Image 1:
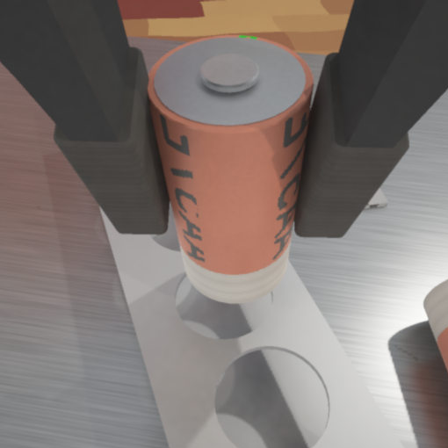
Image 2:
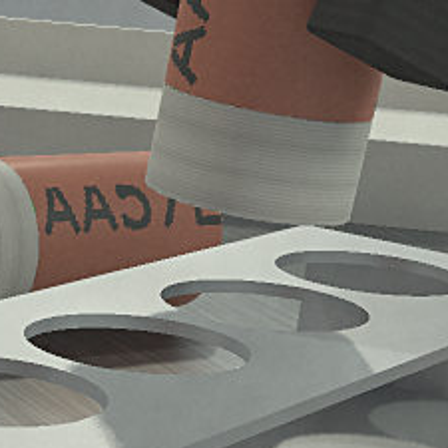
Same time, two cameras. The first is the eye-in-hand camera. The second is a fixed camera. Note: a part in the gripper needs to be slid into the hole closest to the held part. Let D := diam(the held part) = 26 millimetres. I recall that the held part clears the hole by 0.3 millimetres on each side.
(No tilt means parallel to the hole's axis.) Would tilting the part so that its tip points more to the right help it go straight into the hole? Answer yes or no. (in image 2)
yes
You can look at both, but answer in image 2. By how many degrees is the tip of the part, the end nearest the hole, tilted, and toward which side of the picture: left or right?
5° to the left
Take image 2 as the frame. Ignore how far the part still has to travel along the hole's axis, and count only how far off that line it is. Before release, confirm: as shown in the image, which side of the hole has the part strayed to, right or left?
Left
